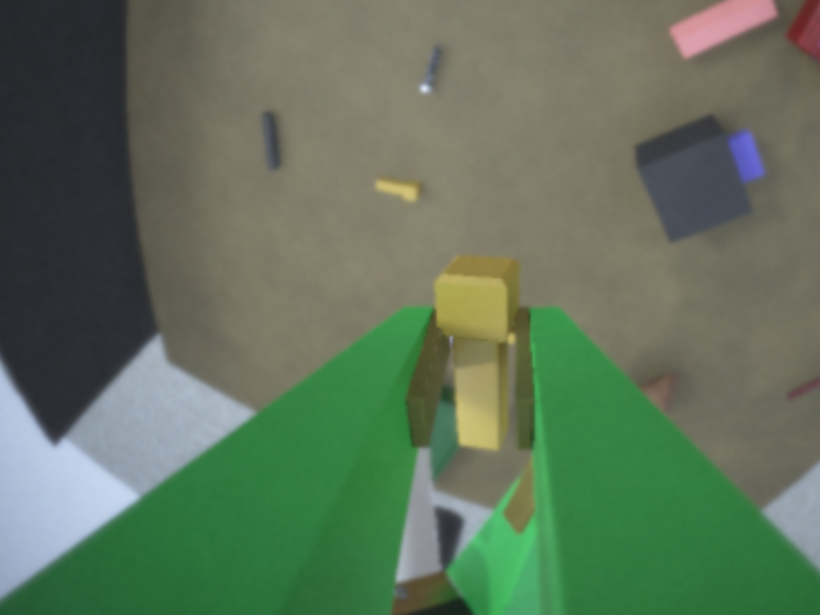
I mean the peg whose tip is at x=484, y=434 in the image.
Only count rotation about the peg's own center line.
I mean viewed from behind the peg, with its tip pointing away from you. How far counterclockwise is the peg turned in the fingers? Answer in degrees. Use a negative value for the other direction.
-11
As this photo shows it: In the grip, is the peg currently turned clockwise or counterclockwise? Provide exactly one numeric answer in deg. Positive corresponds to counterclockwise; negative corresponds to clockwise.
-11
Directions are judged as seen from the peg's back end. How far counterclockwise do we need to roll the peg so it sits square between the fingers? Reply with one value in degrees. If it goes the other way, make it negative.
+11
